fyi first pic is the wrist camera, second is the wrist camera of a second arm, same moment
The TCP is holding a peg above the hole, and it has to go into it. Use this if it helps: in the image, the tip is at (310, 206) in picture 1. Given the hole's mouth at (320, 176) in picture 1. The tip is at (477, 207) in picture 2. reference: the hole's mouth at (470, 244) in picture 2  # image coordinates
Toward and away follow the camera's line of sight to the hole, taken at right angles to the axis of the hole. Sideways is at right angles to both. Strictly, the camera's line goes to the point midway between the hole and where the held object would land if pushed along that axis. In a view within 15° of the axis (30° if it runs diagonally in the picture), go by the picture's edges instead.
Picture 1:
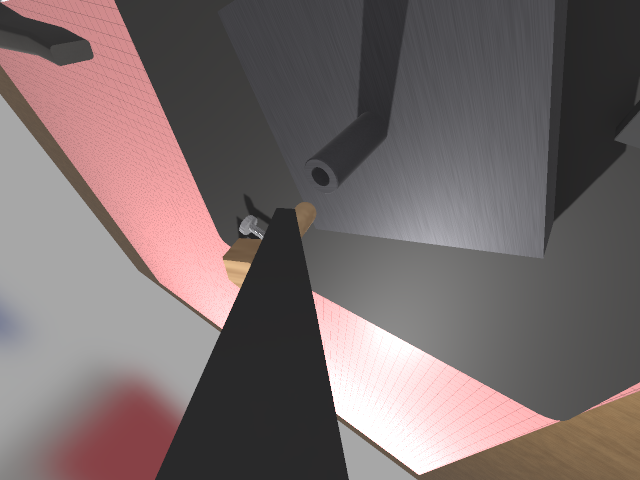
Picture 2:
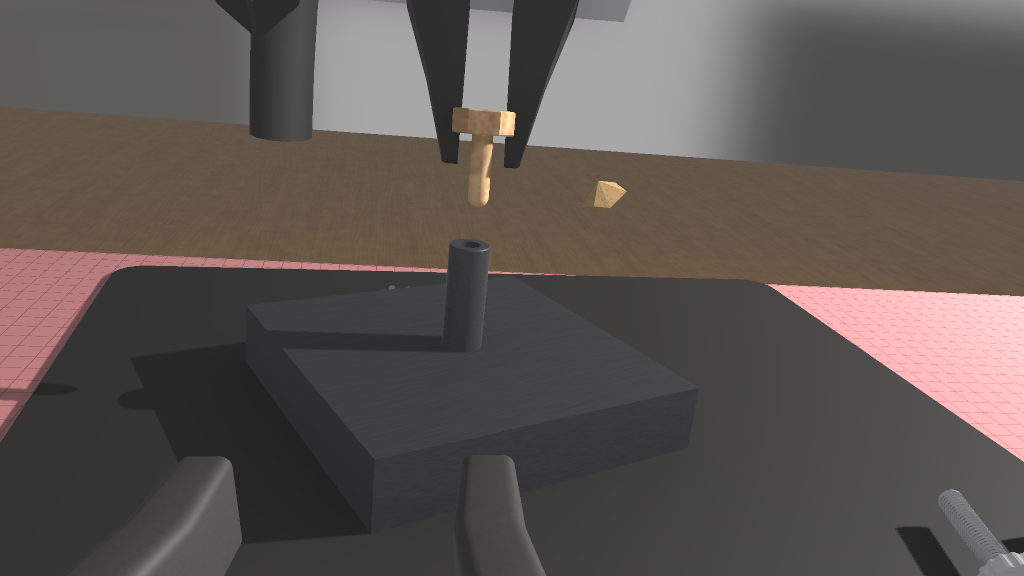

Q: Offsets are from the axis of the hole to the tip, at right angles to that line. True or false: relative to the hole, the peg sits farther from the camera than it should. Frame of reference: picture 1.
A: False
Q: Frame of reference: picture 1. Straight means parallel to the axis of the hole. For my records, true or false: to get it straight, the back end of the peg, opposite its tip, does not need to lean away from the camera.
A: False
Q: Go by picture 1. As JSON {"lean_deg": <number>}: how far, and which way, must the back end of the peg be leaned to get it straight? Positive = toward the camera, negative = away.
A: {"lean_deg": -4}
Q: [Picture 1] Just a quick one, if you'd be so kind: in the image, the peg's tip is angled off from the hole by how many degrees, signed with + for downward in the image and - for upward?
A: -7°
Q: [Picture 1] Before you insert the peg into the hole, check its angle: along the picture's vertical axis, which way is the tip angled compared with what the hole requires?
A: Up
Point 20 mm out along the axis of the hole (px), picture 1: (286, 209)
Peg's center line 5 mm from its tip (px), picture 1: (303, 215)
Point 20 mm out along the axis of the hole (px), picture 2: (474, 189)
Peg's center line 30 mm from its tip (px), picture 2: (483, 122)
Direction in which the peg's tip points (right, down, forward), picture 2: [-0.08, 0.98, 0.20]
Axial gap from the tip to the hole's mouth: 0.0128 m
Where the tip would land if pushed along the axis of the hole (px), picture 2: (474, 241)
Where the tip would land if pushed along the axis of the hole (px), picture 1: (330, 185)
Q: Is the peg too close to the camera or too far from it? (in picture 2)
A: Too far
